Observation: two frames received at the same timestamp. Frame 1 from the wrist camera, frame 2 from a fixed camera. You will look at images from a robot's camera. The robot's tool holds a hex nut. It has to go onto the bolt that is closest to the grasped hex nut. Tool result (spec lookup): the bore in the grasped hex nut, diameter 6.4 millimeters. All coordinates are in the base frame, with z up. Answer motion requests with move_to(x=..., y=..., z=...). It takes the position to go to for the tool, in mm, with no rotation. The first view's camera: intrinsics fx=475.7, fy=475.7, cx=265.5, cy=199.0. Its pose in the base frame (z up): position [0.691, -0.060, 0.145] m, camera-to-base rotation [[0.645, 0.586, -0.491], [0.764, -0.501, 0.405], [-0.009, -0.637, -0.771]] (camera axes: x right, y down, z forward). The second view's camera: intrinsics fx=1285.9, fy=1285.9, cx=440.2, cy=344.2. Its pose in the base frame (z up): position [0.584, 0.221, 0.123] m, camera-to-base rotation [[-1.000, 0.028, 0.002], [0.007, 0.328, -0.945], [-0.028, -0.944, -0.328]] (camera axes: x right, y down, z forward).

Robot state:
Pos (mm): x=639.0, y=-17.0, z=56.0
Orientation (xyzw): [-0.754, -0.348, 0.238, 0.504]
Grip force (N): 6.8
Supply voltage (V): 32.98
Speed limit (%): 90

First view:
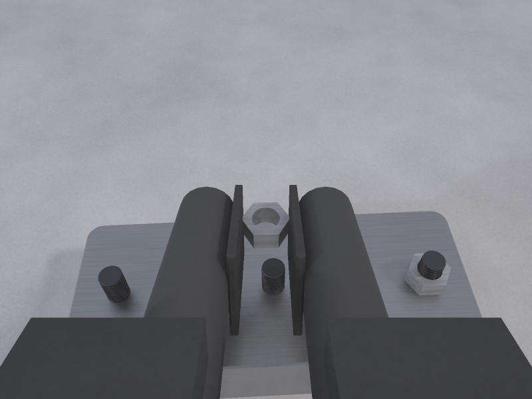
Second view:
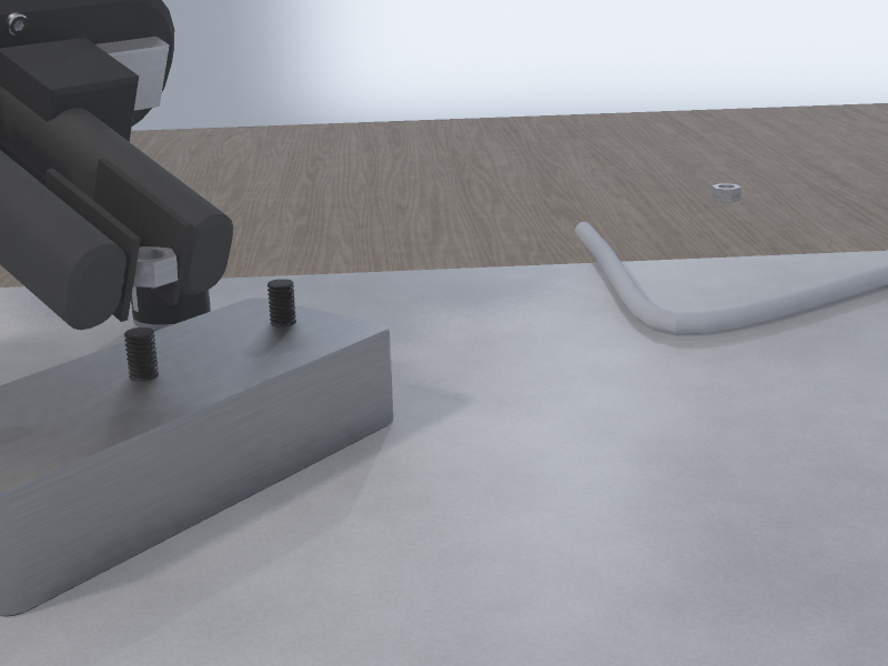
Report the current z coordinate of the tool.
56.0
